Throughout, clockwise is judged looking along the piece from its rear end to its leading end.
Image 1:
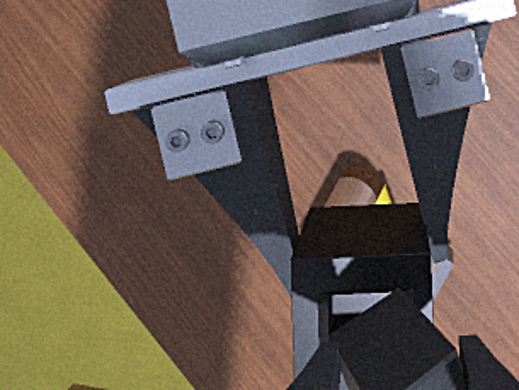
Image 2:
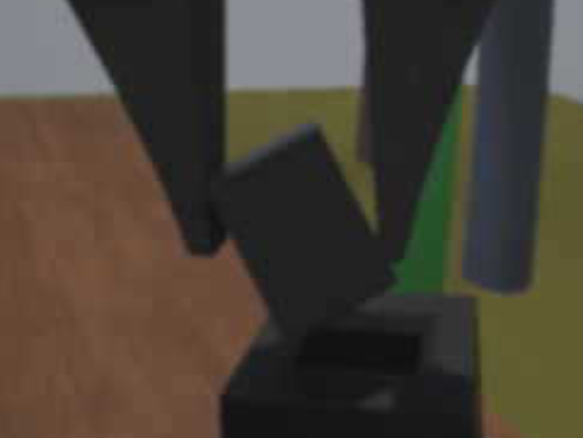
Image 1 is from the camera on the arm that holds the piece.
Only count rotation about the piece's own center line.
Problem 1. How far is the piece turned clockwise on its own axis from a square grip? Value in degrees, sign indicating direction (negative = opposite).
-17

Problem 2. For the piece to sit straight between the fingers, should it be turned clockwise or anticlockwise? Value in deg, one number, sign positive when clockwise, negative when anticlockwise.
17
